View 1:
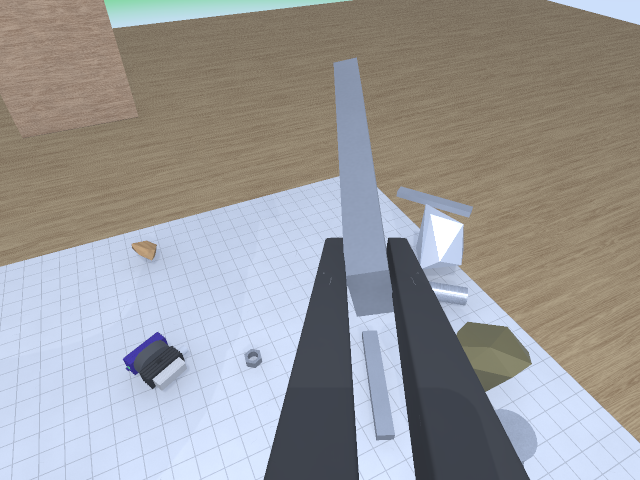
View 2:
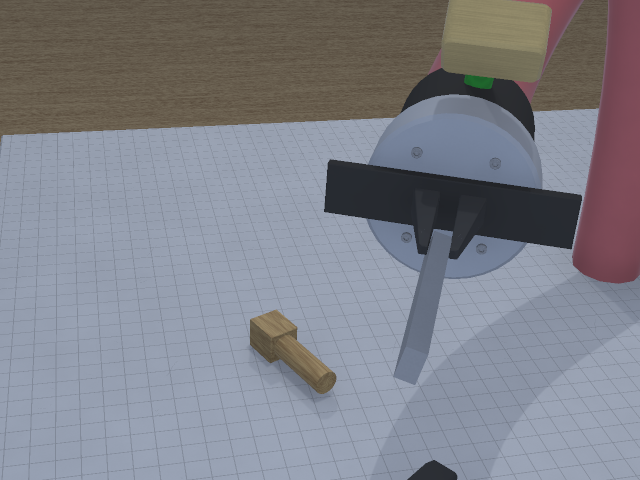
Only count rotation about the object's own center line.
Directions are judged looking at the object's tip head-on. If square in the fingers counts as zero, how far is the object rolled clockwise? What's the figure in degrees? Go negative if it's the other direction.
13.0
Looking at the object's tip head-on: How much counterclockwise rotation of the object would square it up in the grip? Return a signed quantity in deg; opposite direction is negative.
13.0
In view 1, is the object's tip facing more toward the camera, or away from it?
away
